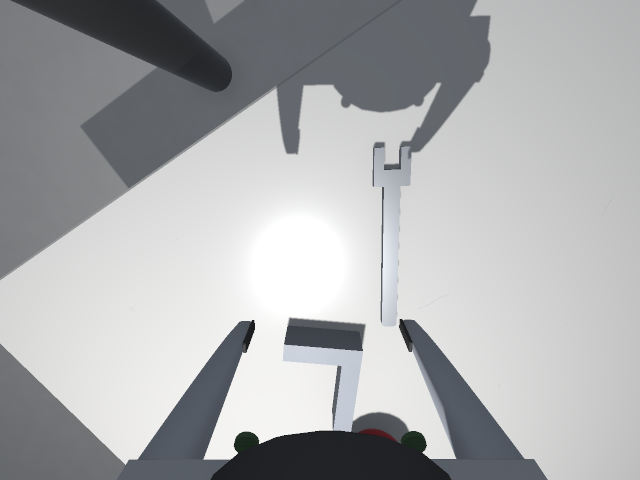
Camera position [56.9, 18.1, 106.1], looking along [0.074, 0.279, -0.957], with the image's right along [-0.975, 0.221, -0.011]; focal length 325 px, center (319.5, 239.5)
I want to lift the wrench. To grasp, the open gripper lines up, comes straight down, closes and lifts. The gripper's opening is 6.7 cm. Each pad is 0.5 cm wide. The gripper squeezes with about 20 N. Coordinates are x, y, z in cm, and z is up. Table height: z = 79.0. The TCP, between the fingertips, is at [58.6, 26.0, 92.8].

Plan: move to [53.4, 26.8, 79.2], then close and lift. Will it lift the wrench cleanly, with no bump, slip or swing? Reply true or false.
true
